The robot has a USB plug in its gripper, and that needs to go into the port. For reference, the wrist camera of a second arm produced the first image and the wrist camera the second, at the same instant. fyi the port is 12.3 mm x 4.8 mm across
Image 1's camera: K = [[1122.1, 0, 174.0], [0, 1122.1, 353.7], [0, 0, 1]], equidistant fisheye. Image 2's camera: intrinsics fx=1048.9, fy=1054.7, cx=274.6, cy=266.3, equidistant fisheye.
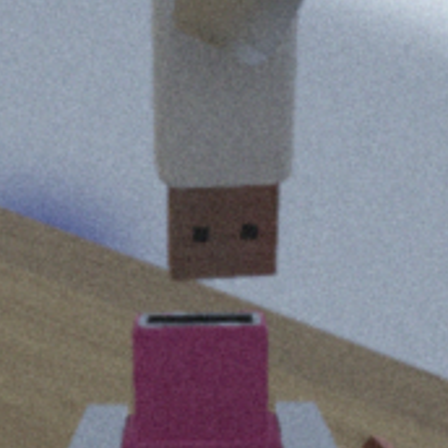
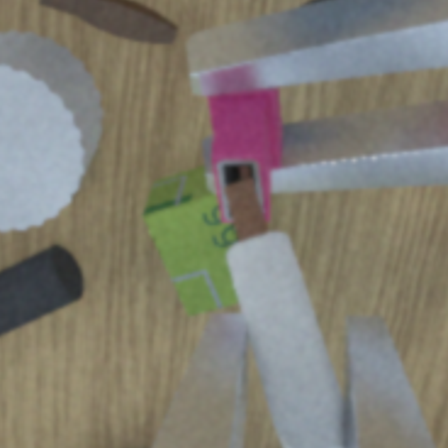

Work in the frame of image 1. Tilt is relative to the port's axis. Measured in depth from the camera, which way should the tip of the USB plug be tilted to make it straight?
Toward the camera
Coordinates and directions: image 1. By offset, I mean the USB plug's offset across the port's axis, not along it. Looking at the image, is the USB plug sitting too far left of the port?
No
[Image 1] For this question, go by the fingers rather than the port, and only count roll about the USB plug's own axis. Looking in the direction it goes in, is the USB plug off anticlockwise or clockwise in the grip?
anticlockwise
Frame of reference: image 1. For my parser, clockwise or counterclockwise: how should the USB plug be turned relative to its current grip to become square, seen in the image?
clockwise
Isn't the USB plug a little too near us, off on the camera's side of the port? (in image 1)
Yes
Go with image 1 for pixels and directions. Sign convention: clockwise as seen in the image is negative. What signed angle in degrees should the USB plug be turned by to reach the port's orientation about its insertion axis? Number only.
-7.0
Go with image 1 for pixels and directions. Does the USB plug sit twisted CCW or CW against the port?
It sits twisted 7.0° CCW.
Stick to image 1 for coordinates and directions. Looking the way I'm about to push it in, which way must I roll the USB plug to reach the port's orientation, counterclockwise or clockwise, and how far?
Clockwise, 7.0°.
